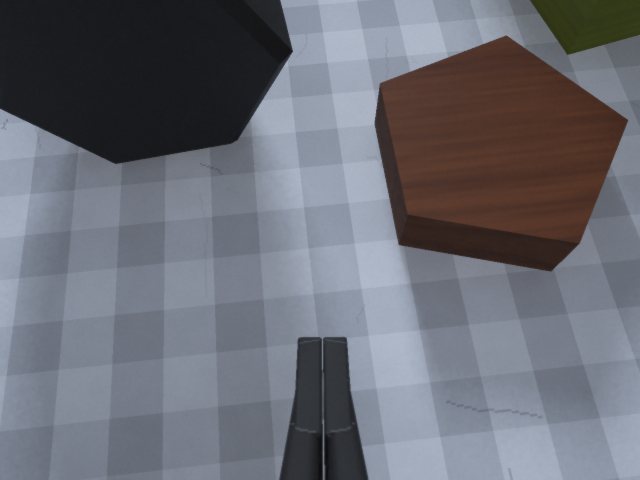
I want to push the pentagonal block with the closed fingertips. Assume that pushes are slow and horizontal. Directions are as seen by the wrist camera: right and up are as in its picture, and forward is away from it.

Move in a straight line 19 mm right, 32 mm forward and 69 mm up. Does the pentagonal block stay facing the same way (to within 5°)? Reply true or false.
false

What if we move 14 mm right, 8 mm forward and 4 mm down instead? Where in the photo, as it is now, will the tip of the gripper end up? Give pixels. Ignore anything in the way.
[385, 370]

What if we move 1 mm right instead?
[327, 359]
